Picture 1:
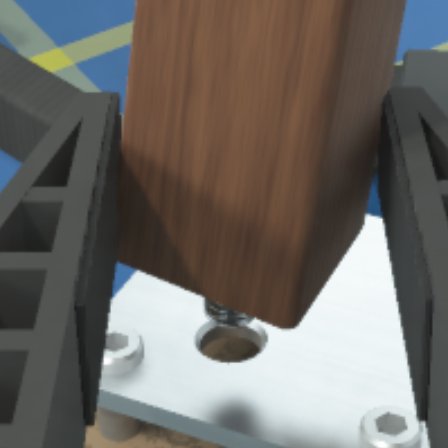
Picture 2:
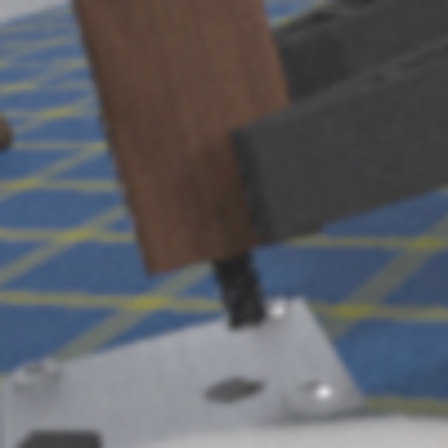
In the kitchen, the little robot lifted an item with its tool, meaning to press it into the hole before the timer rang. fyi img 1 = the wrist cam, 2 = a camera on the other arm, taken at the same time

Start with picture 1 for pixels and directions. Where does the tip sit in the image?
(229, 311)
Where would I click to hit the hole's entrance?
(231, 338)
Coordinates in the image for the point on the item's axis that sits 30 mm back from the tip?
(264, 79)
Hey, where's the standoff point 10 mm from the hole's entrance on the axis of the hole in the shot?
(229, 266)
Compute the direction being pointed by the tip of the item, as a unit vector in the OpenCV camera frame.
[-0.11, 0.87, 0.48]
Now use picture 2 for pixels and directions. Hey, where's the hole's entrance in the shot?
(236, 388)
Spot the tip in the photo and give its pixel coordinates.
(249, 324)
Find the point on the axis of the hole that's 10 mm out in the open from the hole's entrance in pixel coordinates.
(216, 314)
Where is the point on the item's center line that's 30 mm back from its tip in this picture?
(184, 82)
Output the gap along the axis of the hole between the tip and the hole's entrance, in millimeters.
7.0 mm
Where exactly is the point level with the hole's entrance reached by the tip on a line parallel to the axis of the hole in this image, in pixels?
(263, 376)
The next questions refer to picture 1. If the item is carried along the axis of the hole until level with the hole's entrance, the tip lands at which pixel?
(230, 362)
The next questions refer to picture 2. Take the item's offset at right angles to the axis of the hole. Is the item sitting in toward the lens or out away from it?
out
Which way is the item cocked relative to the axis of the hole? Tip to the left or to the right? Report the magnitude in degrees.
right, 0.5 deg
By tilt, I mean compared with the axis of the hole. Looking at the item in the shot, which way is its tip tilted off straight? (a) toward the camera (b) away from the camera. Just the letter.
a
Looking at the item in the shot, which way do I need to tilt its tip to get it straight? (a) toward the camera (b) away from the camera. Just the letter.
b
